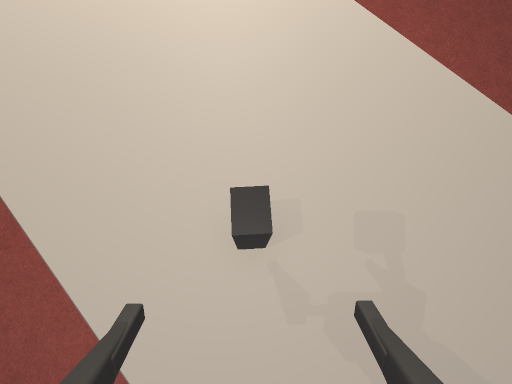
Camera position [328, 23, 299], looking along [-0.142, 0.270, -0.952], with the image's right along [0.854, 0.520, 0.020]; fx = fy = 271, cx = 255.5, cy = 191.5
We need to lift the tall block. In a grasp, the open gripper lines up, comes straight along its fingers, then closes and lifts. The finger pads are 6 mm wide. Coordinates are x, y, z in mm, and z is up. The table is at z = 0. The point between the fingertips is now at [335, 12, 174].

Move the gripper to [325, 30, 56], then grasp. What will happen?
The fingers miss it, and close on air.

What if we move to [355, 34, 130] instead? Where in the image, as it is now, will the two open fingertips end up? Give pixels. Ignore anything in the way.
[223, 286] and [373, 284]
